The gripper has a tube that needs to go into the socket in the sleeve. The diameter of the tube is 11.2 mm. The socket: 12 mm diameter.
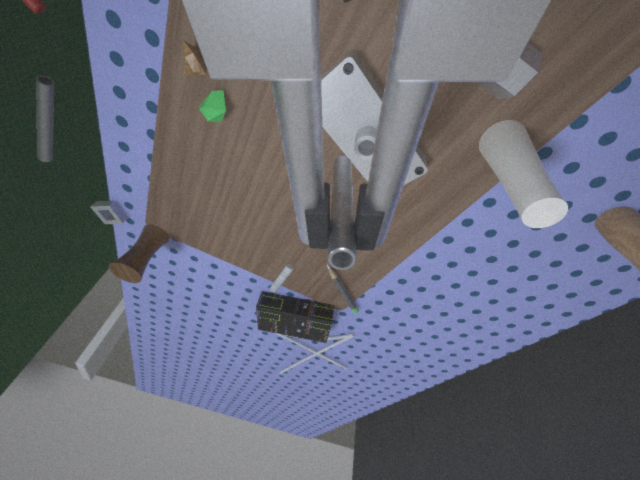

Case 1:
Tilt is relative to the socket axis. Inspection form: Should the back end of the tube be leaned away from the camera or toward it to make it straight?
The back end should be leaned 7.7° away from the camera.
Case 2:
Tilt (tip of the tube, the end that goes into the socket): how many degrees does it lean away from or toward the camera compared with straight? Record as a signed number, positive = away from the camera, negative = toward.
7.7°
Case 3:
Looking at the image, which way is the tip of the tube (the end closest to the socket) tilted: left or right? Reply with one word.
left
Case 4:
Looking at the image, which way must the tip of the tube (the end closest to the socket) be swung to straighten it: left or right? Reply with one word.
right
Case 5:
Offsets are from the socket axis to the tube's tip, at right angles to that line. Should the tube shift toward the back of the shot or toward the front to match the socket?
Toward the back
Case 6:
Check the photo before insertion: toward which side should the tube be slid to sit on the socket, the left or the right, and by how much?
The right, 14.2 mm
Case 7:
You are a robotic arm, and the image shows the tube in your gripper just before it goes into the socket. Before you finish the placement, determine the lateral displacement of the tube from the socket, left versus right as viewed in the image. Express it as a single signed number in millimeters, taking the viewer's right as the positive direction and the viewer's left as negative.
-14.2 mm
